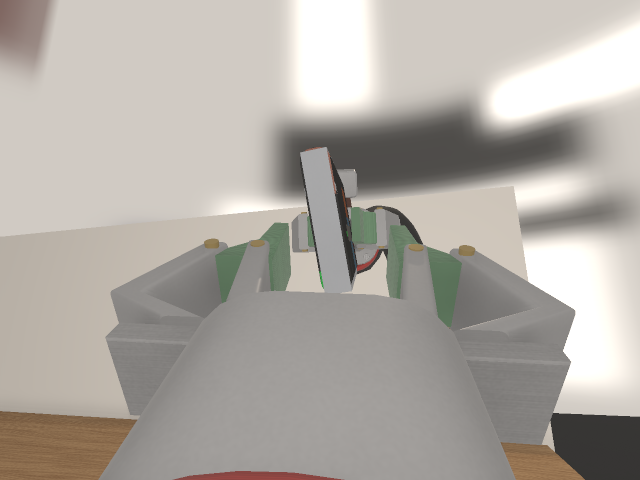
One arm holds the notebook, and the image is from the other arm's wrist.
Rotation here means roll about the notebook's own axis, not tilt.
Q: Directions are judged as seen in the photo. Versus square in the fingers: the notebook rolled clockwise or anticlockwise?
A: Anticlockwise
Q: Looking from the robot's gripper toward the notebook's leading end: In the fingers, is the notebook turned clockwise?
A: Yes
